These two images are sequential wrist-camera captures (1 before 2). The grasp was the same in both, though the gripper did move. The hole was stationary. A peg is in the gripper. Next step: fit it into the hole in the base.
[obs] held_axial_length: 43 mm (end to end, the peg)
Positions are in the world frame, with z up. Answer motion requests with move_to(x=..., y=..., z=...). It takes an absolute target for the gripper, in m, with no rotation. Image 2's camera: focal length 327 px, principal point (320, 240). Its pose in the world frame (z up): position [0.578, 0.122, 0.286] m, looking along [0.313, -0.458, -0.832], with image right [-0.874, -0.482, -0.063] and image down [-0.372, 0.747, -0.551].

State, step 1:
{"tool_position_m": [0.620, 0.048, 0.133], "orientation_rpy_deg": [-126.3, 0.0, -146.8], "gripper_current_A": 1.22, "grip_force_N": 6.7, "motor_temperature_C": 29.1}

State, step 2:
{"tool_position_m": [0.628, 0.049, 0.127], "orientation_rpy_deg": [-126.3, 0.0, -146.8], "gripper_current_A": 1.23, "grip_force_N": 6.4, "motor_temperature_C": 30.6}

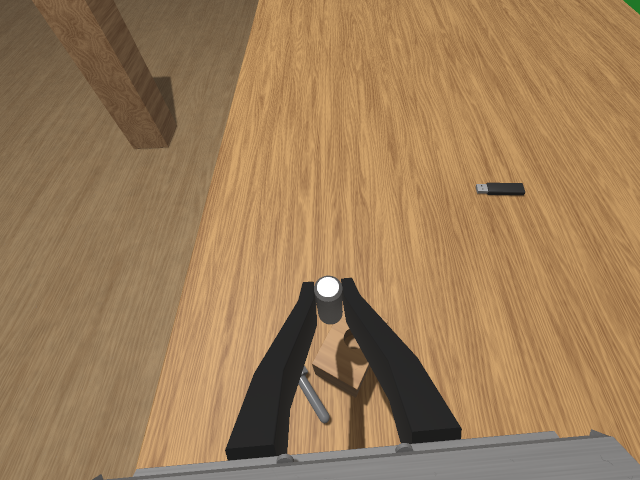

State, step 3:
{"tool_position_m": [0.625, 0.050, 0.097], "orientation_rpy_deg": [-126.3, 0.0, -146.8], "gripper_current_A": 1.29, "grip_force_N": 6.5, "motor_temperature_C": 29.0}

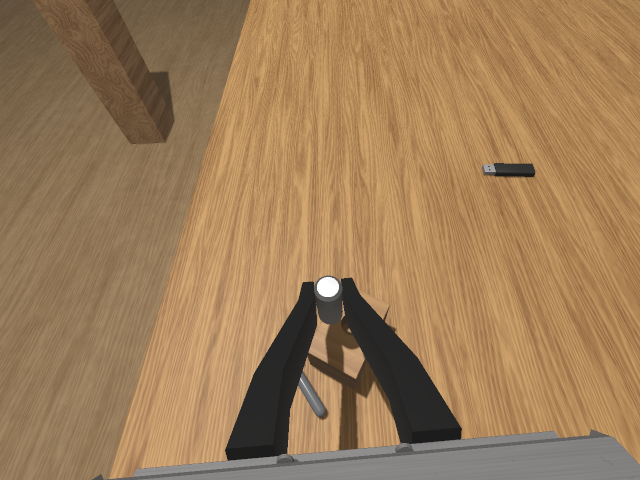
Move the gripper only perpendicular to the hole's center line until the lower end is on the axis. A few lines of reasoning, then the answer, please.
Now at [0.625, 0.050, 0.097]
Move by [-0.014, -0.009, 0.000]
x: 0.625 - 0.014 = 0.611
y: 0.050 - 0.009 = 0.041
z: 0.097 + 0.000 = 0.097
Answer: move_to(x=0.611, y=0.041, z=0.097)
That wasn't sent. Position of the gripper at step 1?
[0.620, 0.048, 0.133]
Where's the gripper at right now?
[0.625, 0.050, 0.097]
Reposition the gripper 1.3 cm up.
move_to(x=0.625, y=0.050, z=0.110)
